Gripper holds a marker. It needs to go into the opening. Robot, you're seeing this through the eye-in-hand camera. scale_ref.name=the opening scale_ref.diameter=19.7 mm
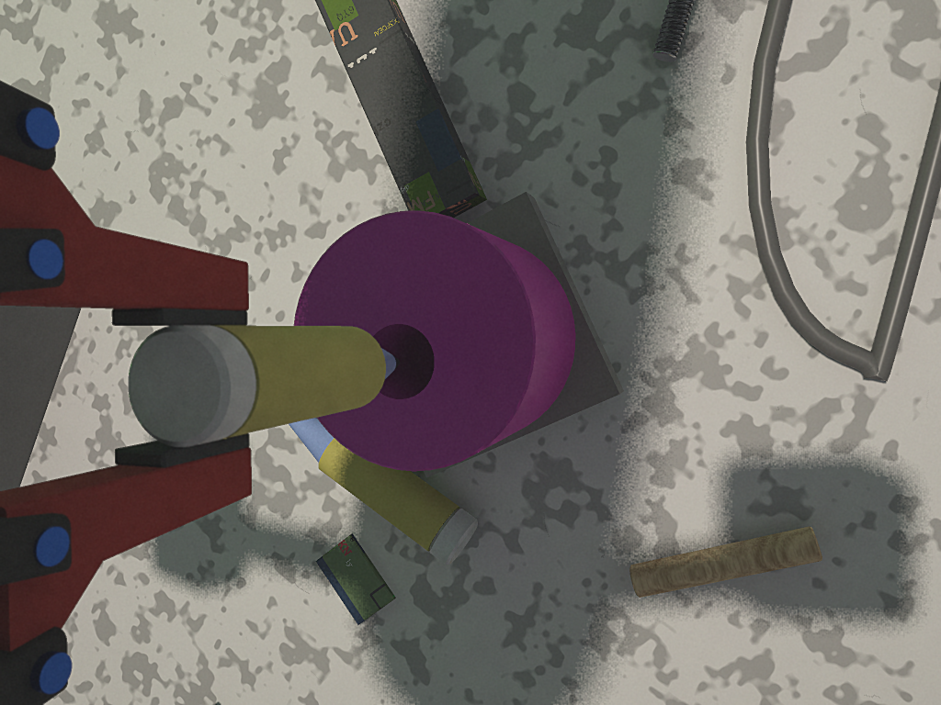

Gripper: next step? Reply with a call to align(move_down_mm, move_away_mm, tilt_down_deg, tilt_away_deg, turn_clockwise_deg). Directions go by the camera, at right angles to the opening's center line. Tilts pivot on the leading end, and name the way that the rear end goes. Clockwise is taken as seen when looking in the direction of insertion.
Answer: align(-0.1, 0.2, 0, 0, 0)

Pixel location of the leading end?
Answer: (396, 362)

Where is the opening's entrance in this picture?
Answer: (398, 361)

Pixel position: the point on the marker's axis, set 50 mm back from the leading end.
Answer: (295, 373)

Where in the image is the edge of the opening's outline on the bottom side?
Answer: (403, 399)

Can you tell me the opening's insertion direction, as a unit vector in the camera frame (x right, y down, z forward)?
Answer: [0.30, -0.03, 0.95]

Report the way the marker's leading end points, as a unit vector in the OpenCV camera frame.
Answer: [0.30, -0.03, 0.95]

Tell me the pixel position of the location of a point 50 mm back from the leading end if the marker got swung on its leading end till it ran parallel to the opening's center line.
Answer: (295, 373)

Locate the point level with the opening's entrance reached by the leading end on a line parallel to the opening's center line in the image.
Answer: (399, 361)
